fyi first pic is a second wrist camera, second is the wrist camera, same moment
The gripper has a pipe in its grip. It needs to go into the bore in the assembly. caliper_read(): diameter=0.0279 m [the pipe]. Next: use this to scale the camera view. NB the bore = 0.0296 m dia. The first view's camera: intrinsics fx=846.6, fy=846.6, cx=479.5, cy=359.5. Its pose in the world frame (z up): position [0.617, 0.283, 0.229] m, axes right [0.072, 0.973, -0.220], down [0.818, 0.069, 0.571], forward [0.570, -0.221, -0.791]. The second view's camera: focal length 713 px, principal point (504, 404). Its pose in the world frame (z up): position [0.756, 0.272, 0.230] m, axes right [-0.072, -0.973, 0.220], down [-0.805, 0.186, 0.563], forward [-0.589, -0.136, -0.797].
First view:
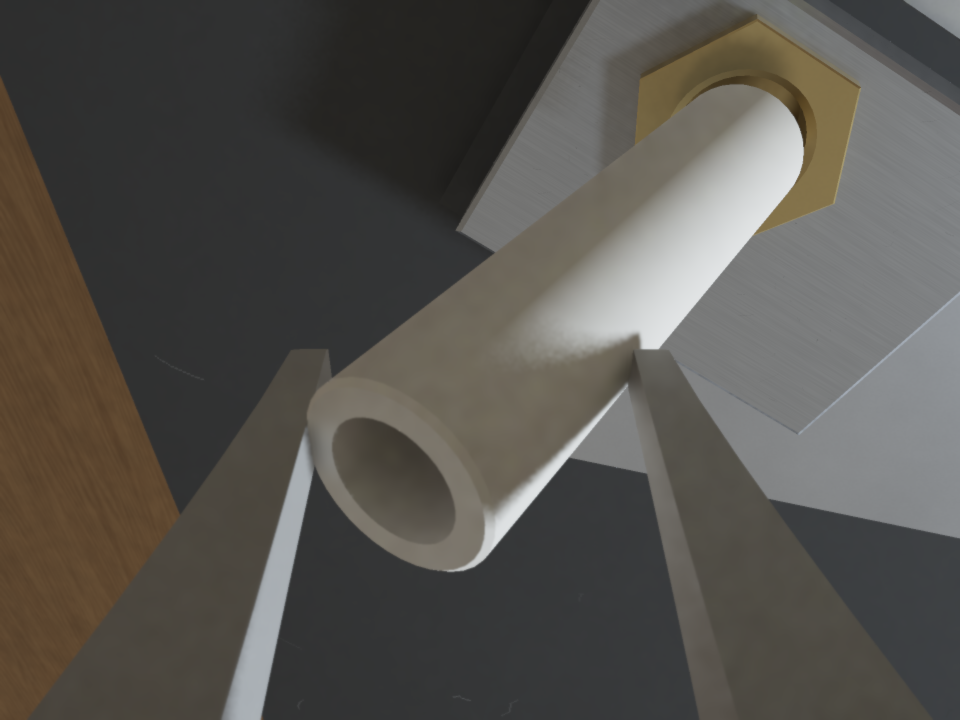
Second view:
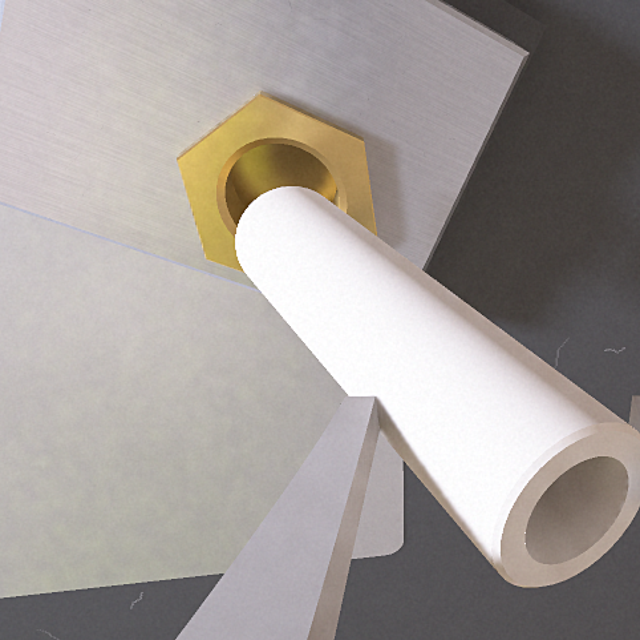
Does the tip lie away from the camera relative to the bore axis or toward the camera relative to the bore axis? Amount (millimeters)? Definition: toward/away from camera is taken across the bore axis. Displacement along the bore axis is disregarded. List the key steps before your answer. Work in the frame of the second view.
The second view: tip at (291, 241), bore at (283, 202)
The first view: tip at (735, 151), bore at (738, 143)
Let g be the gap along the axis, d the offset away from the second view's camera, and s the offset to the right in the second view
s ≈ 2.8 mm
In the second view it looks 9.3 mm out along the axis: 0.33 g + 0.94 d - 0.02 s = 9.3
In the first view it looks 1.5 mm out along the axis: 0.36 g - 0.84 d - 0.41 s = 1.5
Solving: g = 16.8 mm, d = 4.1 mm
Answer: Away, 4.1 mm
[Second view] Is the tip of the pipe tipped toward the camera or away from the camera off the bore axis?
Away
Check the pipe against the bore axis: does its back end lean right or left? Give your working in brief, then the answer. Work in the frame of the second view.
Tip at (291, 241)
50 mm back along its center line: (374, 319)
If it were straight, that would be at (287, 338)
The difference has a component of 86.1 px right
At about 5.1 px/mm, that's 86.1 / 5.1 = 16.9 mm
Its back end leans asin(16.9 / 50) = 20° that way, so its tip points left
Answer: Right
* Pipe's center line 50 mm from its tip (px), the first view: (635, 247)
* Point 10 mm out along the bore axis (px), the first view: (739, 159)
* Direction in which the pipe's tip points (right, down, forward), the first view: [0.55, -0.50, 0.67]
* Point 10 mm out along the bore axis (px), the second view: (282, 215)
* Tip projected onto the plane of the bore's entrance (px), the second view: (292, 218)
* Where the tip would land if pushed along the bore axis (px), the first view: (734, 123)
